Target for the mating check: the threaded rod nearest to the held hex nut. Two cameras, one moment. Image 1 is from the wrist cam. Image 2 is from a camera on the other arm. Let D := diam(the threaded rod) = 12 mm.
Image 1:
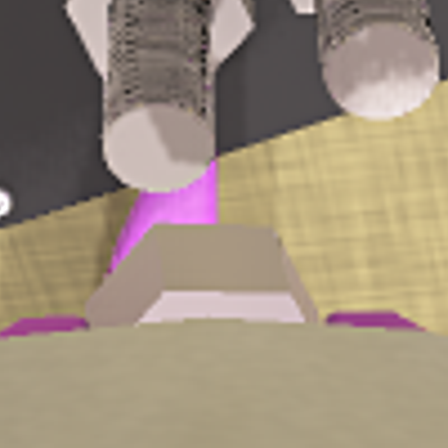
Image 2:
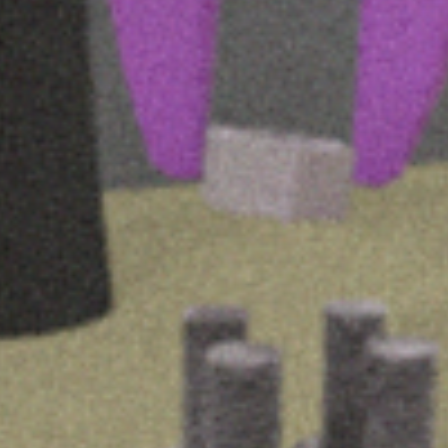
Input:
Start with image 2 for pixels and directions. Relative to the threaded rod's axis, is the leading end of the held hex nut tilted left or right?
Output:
left
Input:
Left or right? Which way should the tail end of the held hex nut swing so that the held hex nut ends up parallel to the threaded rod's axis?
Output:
left
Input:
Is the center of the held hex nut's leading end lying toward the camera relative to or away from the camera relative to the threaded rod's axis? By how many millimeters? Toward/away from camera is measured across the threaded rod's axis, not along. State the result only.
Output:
toward, 3.0 mm
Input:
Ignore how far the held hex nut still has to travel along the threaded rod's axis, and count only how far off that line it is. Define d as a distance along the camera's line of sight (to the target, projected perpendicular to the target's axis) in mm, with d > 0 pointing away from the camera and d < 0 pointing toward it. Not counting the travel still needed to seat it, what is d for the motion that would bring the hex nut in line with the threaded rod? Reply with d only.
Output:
3.0
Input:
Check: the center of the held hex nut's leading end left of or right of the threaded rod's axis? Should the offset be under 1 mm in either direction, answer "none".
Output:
right
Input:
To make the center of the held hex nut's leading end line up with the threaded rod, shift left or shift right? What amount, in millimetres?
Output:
left, 3.7 mm
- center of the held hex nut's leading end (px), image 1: (201, 304)
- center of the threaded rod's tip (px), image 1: (158, 150)
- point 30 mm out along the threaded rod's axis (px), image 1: (156, 344)
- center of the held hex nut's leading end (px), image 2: (272, 209)
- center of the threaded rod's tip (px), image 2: (245, 351)
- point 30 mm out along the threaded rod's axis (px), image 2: (247, 150)
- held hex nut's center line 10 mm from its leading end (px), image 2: (280, 140)
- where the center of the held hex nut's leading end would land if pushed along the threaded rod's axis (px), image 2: (269, 356)
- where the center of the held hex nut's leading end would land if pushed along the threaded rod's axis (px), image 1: (198, 167)
